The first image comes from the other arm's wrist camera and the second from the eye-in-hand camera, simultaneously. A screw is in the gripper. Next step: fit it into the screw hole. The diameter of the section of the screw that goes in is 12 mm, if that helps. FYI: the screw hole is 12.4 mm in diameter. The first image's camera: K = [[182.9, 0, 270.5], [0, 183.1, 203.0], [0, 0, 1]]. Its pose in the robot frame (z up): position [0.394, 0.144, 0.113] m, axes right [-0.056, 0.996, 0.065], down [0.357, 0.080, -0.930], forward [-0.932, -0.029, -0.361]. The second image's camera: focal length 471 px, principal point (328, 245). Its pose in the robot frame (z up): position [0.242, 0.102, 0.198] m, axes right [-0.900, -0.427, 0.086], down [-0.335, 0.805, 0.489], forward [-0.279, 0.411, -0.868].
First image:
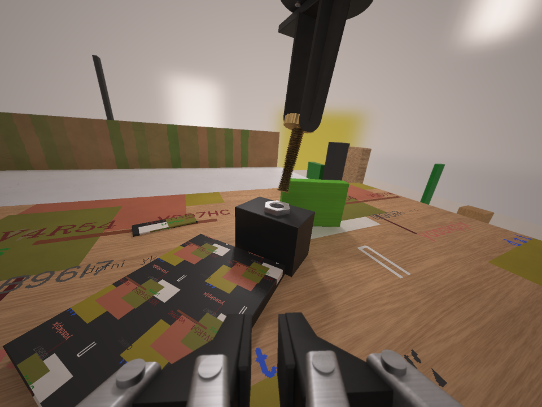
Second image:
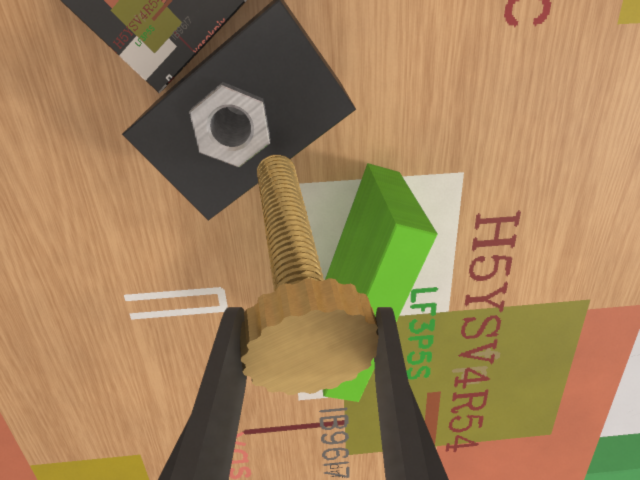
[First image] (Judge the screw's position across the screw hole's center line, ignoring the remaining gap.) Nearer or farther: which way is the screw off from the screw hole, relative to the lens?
Farther
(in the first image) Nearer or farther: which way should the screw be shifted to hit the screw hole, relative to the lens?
Nearer
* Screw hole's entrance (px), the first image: (277, 205)
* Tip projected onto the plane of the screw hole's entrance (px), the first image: (282, 199)
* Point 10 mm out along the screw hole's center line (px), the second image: (227, 137)
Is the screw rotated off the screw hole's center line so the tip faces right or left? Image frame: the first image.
Left
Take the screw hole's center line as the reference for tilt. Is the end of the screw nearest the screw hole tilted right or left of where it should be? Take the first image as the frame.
left
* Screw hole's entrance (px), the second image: (230, 128)
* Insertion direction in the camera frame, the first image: [-0.06, 0.93, 0.36]
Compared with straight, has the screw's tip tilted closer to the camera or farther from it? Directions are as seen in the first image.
Closer to the camera.
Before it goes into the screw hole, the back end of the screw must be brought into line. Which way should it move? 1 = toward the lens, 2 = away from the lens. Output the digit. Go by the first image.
1
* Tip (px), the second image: (276, 170)
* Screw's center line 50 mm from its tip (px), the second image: (300, 292)
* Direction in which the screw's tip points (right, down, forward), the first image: [-0.23, 0.96, 0.17]
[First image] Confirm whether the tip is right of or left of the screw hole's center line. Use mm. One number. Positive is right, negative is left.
4
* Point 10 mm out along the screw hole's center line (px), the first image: (278, 194)
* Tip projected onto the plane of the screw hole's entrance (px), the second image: (276, 161)
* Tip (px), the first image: (282, 191)
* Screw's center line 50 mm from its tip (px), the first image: (295, 138)
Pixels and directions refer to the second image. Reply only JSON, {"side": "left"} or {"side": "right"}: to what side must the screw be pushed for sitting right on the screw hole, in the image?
{"side": "left"}
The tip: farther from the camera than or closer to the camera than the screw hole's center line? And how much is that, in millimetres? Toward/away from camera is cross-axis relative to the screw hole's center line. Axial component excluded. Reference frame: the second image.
Farther, 8 mm
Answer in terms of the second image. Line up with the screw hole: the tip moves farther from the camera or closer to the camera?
Closer
